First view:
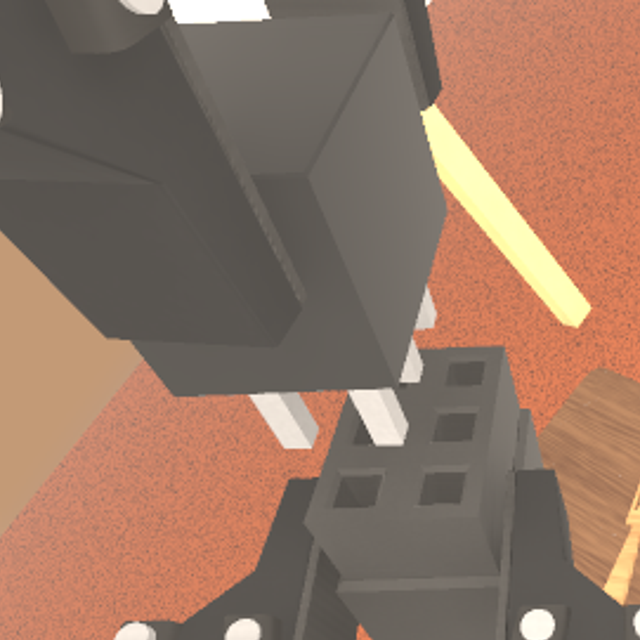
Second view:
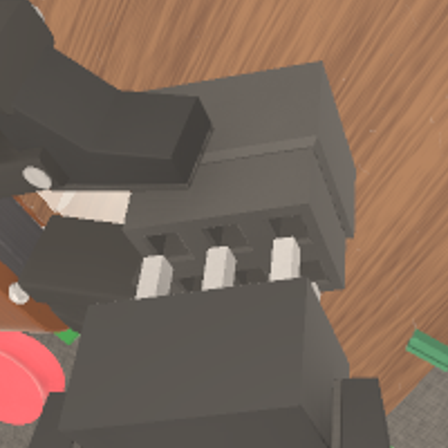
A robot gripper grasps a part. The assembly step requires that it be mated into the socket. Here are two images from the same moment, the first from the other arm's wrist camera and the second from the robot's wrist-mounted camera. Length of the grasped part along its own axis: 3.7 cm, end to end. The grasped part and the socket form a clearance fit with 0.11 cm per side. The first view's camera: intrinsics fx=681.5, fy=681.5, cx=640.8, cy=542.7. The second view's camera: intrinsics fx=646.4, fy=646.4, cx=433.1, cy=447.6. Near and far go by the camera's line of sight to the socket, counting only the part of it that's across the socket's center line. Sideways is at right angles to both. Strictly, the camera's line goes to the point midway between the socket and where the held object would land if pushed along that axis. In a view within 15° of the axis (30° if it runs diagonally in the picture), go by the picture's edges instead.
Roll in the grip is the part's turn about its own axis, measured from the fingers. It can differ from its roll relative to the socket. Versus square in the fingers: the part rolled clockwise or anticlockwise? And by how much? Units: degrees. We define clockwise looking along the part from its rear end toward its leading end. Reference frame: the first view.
anticlockwise, 7 deg
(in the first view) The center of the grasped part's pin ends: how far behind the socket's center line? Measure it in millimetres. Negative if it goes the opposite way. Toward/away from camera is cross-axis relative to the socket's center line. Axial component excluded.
4
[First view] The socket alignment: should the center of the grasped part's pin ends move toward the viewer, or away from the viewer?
toward
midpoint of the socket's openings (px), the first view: (413, 425)
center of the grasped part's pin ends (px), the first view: (366, 376)
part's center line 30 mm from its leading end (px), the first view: (264, 156)
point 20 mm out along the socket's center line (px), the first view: (365, 311)
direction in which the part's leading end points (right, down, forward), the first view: [0.04, 0.58, 0.81]
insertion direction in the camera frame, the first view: [0.04, 0.58, 0.81]
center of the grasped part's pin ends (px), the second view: (236, 276)
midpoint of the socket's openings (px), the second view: (240, 261)
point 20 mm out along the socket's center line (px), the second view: (230, 345)
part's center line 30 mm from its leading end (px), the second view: (218, 418)
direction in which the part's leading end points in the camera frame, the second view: [-0.04, -0.90, 0.44]
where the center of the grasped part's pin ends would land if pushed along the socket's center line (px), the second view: (240, 243)
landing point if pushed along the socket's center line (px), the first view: (386, 417)
